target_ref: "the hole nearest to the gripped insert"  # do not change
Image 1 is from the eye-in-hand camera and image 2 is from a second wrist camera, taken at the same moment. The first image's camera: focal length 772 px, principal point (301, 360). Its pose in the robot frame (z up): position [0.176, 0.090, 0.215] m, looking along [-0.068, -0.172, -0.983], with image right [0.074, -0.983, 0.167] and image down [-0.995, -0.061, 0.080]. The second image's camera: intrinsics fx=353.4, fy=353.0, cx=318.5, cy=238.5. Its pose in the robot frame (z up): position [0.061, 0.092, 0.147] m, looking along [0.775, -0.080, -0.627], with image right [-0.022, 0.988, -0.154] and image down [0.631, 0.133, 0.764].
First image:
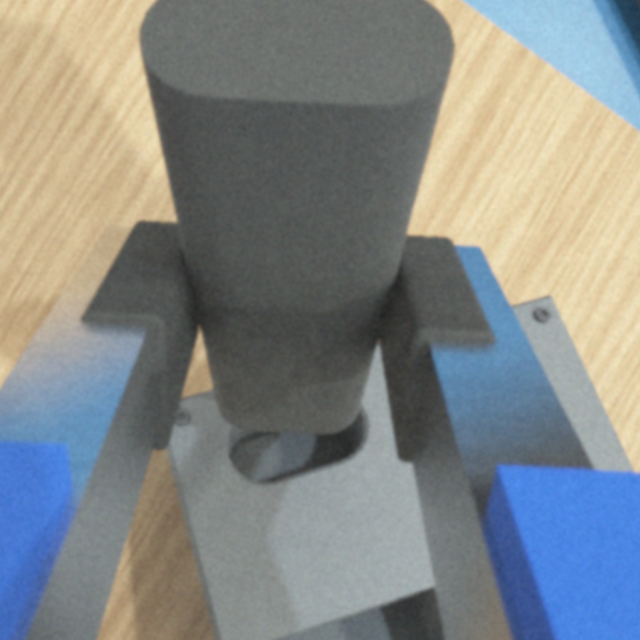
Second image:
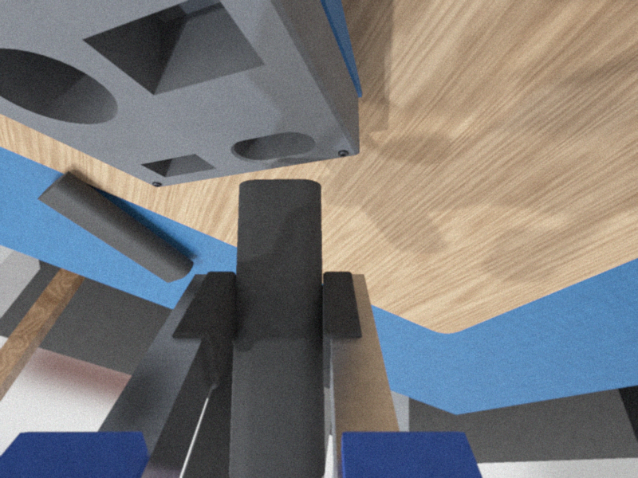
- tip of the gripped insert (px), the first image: (288, 396)
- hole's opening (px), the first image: (296, 434)
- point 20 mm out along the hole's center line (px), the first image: (299, 408)
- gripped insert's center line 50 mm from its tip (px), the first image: (291, 286)
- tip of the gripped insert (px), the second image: (280, 186)
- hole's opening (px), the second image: (274, 149)
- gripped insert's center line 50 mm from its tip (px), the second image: (279, 316)
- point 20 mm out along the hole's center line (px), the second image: (272, 197)
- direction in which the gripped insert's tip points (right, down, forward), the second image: [-0.01, -0.98, 0.20]
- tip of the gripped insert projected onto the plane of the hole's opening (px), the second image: (281, 154)
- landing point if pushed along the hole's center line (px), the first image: (287, 415)

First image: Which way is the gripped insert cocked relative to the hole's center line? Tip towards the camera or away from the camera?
towards

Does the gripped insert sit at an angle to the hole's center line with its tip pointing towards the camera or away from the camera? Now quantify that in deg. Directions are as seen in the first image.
towards, 2°

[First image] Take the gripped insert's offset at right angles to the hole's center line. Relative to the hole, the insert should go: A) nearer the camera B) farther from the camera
A

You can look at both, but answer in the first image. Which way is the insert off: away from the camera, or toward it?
away

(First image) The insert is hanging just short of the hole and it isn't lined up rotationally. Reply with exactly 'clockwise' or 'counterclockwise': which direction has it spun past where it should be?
clockwise

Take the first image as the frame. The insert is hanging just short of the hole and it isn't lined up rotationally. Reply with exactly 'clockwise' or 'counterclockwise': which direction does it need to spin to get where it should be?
counterclockwise

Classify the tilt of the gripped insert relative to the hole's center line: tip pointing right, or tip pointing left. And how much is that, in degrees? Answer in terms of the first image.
right, 1°
